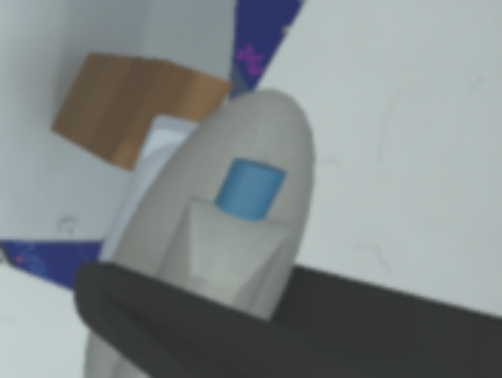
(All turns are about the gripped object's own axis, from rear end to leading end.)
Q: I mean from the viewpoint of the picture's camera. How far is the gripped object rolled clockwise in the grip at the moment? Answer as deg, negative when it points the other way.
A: 11
